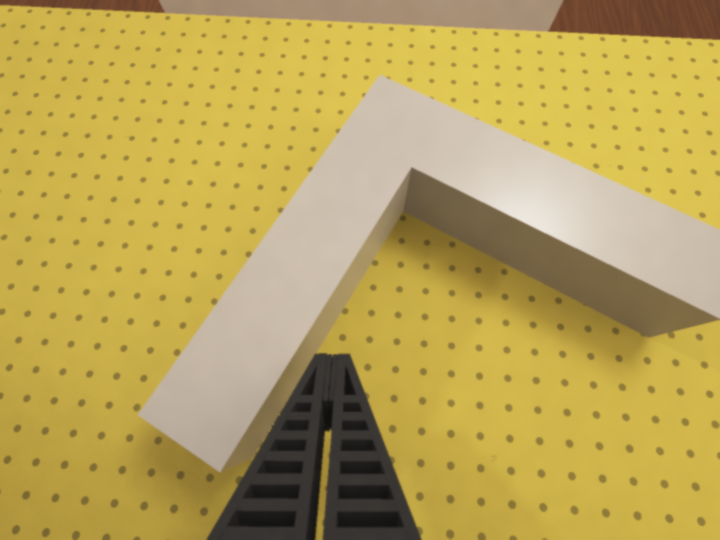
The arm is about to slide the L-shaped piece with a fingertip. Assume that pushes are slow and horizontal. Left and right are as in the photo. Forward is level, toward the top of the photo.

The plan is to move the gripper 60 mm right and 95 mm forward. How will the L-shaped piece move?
It slides along with almost no turn.

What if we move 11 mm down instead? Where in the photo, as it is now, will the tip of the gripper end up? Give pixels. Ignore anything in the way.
(335, 372)

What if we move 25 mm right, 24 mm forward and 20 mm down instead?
(403, 308)

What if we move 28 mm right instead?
(423, 369)

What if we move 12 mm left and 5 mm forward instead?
(297, 354)

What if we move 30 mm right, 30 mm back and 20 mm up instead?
(446, 486)
